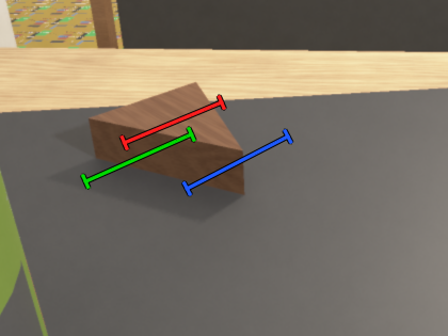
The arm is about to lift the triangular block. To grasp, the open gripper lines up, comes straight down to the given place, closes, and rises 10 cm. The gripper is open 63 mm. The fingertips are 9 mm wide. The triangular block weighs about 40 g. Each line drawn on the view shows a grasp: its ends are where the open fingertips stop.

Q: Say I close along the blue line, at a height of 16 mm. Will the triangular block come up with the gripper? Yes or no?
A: Yes
